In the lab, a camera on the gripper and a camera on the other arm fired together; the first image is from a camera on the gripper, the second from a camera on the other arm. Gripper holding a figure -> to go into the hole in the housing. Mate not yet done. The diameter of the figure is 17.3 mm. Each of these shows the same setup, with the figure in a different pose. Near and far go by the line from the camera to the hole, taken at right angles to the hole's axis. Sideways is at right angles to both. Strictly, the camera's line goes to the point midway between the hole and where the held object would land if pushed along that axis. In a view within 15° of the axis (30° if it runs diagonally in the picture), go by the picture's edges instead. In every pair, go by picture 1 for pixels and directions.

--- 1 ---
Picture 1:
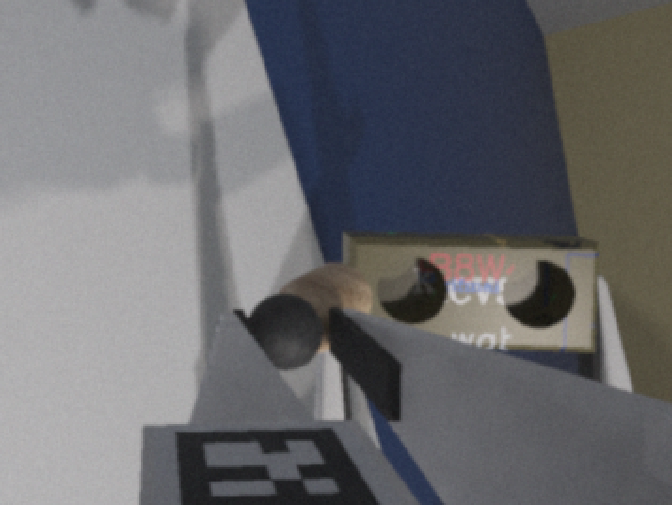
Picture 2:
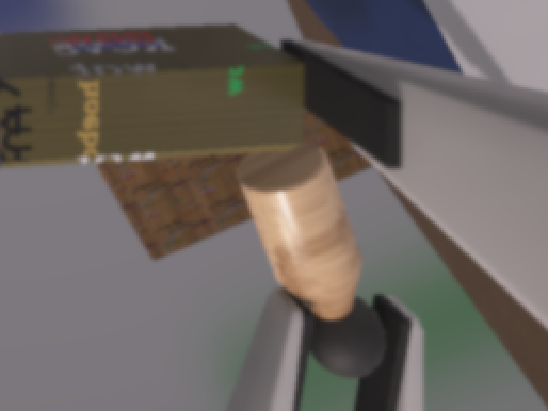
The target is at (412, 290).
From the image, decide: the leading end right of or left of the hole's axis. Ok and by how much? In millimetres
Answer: 19.9 mm left

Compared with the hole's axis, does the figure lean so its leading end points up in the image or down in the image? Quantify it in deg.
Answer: 0°

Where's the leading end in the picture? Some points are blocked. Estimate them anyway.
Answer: (338, 296)

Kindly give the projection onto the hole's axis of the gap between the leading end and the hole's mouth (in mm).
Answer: 8.4

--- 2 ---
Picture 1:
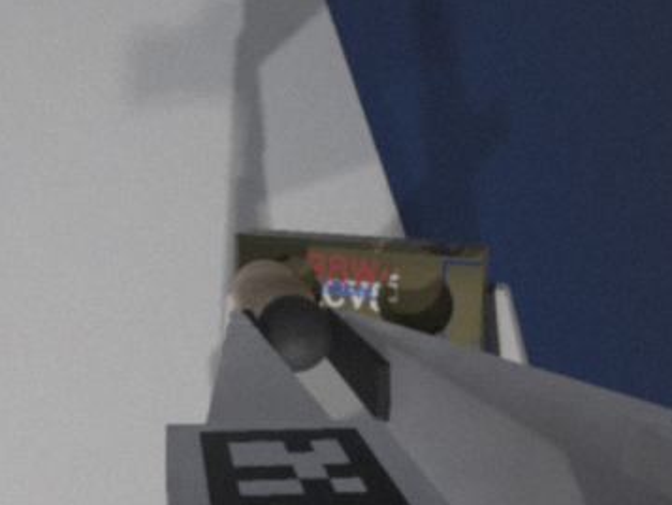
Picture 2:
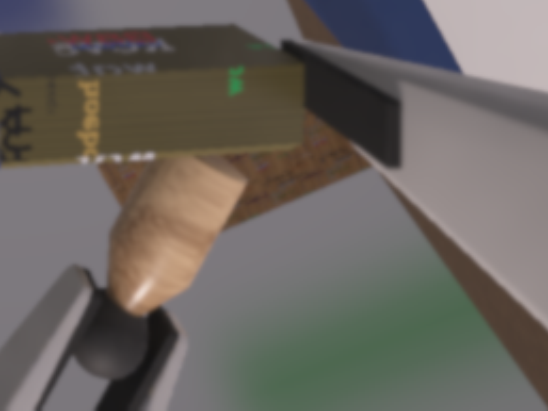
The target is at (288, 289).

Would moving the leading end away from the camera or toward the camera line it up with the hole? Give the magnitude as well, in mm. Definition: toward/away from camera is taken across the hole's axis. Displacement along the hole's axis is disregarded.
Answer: 4.2 mm toward

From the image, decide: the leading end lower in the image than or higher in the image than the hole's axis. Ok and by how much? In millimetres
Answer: 2.0 mm higher

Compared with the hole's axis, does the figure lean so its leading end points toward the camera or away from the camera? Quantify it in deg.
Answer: 26° away

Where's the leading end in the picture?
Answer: (264, 293)

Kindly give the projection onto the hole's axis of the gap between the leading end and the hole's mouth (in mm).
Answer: 5.6

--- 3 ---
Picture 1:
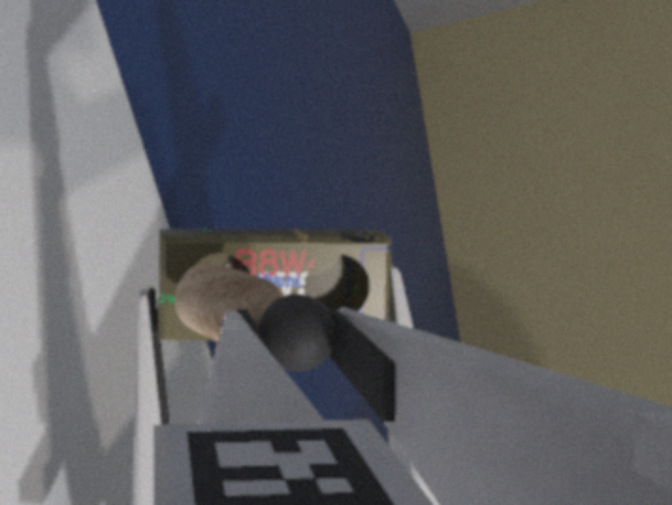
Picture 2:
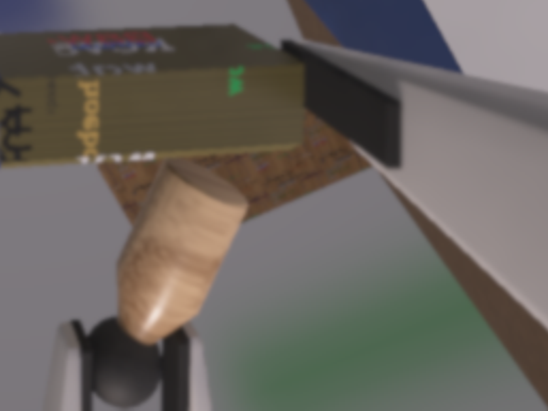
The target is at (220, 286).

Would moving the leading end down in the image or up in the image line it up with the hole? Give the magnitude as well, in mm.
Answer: 0.2 mm up

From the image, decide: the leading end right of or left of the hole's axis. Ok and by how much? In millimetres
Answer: 4.8 mm left

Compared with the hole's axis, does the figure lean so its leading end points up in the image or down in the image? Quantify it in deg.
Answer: 1° down

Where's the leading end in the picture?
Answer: (204, 296)

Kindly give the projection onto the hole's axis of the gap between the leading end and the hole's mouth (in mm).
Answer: 10.7

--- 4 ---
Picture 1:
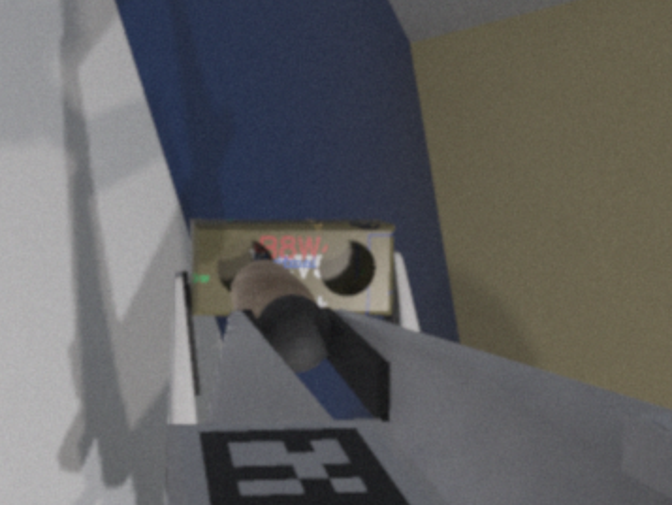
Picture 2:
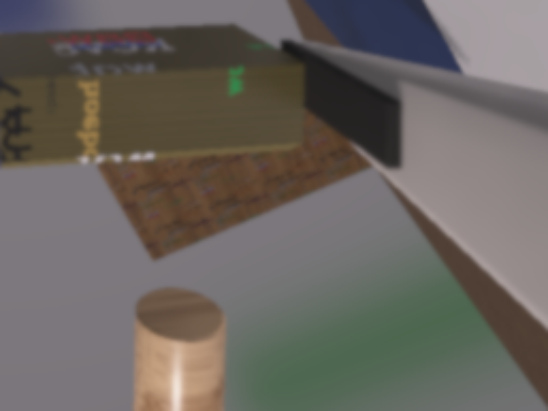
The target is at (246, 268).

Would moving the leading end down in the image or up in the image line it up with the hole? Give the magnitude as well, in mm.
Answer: 0.0 mm

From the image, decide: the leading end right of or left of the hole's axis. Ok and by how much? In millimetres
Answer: 0.0 mm

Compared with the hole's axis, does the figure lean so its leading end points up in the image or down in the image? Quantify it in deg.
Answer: 0°

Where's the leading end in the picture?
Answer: (264, 293)

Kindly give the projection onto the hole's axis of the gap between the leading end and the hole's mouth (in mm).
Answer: 37.0
